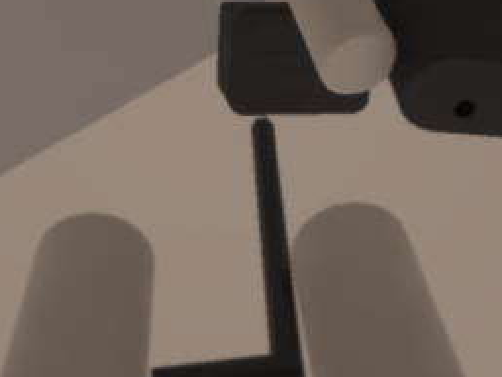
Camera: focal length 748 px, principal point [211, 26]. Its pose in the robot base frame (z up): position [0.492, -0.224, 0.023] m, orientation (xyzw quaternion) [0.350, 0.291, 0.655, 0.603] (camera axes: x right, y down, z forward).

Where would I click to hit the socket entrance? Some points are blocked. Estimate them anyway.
[464, 109]
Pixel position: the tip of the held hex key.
[262, 124]
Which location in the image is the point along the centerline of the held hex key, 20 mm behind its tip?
[273, 231]
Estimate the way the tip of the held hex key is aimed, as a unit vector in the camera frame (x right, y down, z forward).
[-0.01, -0.51, 0.86]
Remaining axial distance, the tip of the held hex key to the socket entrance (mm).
11 mm
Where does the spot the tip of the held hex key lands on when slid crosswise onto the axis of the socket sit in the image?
[486, 154]
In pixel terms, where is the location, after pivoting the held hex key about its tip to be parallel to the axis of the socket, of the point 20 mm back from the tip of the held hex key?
[273, 231]
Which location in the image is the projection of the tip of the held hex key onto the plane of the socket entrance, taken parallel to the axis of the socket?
[257, 80]
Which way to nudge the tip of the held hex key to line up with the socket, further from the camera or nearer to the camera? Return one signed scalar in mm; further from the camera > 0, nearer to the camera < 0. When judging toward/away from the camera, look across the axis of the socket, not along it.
16
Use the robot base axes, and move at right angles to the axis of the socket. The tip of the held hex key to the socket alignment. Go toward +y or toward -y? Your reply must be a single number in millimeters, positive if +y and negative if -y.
32
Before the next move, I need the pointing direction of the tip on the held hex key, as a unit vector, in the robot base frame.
[1.00, 0.01, 0.09]
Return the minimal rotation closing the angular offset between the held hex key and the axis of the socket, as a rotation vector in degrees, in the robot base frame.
[0, 0, 0]
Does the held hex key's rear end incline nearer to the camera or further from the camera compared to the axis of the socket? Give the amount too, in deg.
0°
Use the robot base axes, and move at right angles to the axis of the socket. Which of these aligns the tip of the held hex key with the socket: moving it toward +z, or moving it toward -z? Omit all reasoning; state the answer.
+z
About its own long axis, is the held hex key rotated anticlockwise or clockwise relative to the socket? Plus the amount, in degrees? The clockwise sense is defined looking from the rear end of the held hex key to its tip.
Hard to tell from this view: probably between 6° clockwise and 23° anticlockwise. I'd look again from closer, or from another side.
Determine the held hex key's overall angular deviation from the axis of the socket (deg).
0
